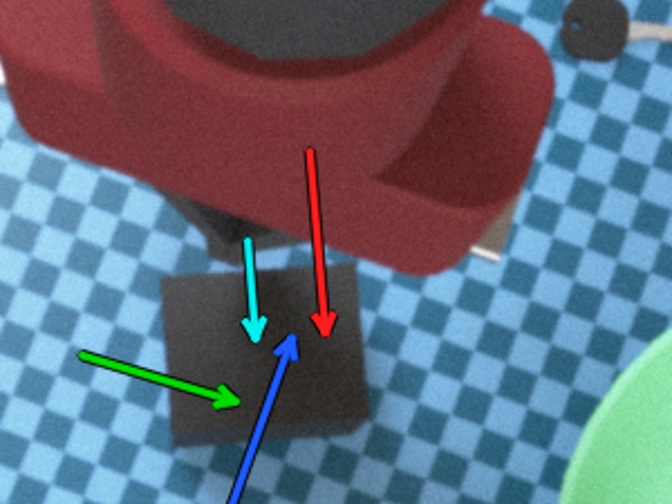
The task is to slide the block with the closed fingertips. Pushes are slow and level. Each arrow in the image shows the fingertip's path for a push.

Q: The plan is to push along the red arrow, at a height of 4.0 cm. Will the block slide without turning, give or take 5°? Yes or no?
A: No
